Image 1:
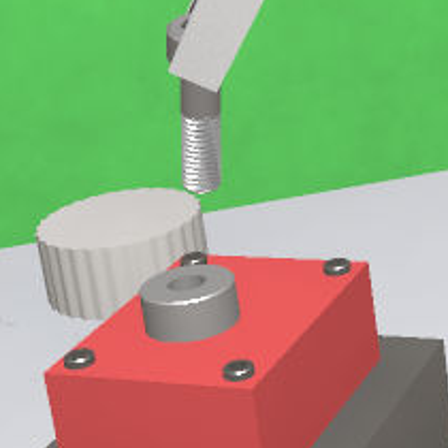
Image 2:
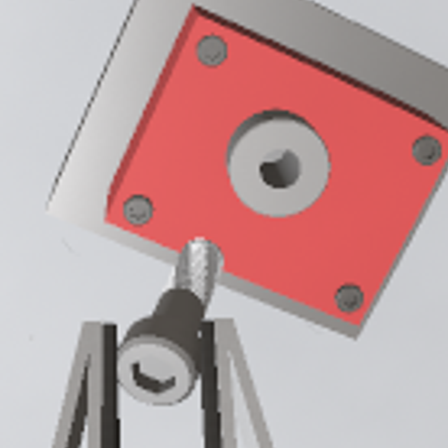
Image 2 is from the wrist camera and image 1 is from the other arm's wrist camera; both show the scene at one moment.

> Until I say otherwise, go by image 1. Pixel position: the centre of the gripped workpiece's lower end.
[201, 183]
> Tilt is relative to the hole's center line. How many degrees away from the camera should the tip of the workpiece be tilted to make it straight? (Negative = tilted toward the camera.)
-15°
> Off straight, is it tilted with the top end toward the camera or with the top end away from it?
Top toward
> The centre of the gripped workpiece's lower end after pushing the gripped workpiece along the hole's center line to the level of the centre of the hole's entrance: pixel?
[221, 310]
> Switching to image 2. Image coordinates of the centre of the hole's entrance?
[280, 169]
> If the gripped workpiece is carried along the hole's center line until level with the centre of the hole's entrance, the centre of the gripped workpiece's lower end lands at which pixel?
[194, 209]
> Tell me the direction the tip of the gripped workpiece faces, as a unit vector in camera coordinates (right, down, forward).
[0.23, -0.42, 0.88]
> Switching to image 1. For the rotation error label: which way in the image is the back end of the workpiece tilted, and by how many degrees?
Right, 7°
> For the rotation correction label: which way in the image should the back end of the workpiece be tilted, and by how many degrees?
Left, 7°
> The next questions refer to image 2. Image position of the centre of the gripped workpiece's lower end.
[202, 257]
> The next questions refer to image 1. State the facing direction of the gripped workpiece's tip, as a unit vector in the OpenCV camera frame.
[-0.05, 0.86, 0.51]
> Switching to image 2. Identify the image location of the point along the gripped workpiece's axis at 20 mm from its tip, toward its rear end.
[177, 317]
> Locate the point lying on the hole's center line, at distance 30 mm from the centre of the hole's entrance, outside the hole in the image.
[303, 214]
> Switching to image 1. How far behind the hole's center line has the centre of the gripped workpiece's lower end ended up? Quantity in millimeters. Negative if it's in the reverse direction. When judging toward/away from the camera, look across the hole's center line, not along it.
-18
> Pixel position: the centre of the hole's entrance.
[186, 282]
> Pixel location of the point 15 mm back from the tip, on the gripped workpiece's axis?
[200, 119]
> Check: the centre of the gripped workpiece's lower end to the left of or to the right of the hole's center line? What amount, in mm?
6 mm right
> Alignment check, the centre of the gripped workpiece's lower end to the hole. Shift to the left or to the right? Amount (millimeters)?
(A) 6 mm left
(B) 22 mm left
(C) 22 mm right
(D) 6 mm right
A
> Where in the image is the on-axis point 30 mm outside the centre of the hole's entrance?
[164, 151]
